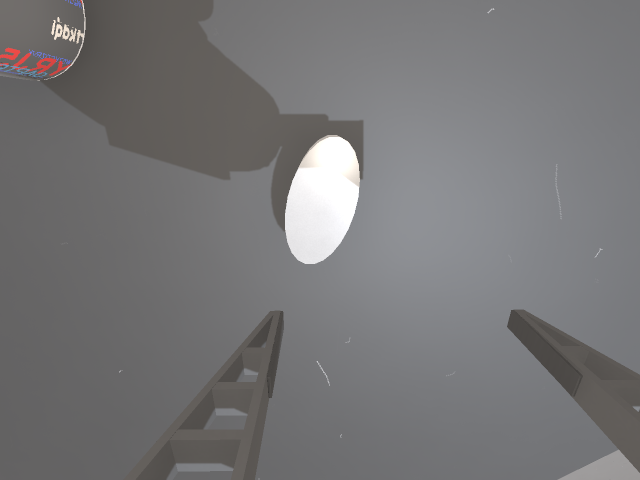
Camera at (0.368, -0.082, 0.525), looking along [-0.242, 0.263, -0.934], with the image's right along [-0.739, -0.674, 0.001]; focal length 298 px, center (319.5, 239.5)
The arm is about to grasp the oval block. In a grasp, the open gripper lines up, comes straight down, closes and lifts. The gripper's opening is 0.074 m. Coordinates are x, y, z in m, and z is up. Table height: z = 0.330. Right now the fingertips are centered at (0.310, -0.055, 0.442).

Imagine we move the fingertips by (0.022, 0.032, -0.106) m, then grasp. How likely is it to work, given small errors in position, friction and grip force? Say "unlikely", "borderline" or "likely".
borderline

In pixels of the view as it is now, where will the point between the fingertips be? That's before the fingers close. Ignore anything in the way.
(300, 233)
